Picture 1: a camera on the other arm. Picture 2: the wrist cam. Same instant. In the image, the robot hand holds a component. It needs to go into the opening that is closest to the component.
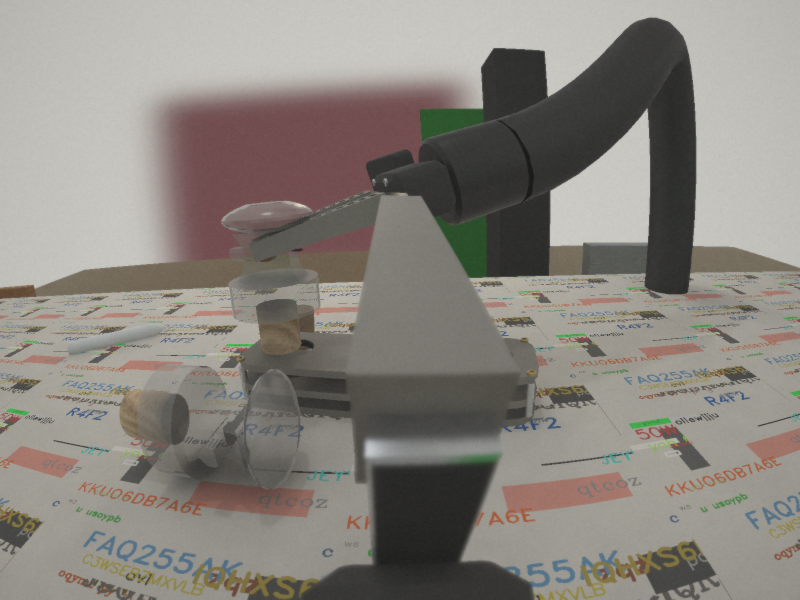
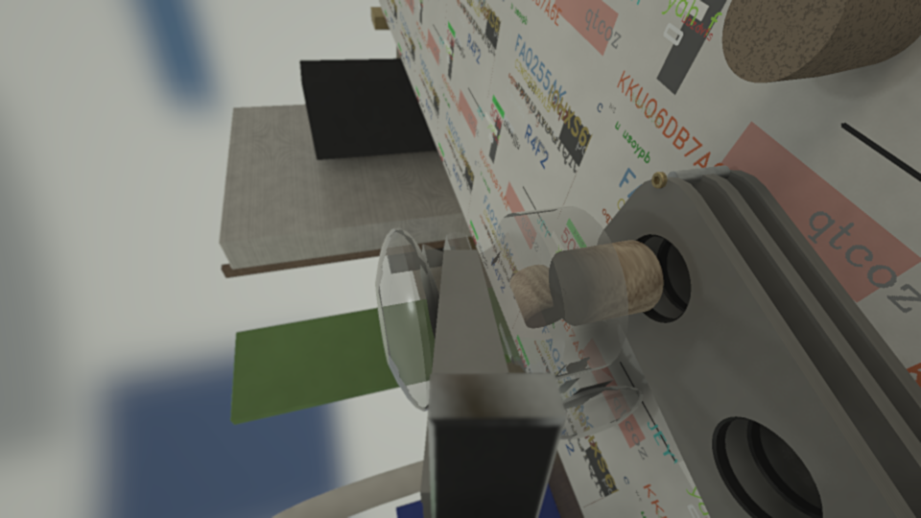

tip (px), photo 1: (281, 347)
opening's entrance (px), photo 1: (290, 347)
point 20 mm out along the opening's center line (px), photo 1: (287, 319)
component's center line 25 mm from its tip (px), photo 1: (277, 311)
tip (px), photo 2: (637, 275)
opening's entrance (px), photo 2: (654, 278)
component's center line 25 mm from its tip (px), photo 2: (578, 286)
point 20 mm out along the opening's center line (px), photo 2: (606, 287)
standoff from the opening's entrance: 2.1 mm
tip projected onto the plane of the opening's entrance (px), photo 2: (642, 274)
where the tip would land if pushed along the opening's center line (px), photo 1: (282, 350)
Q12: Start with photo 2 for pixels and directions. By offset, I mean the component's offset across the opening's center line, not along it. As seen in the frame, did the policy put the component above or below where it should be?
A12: Above
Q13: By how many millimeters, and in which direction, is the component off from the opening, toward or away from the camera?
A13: 5.9 mm away from the camera
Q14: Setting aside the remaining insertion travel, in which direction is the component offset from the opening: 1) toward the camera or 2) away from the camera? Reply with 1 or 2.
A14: 2
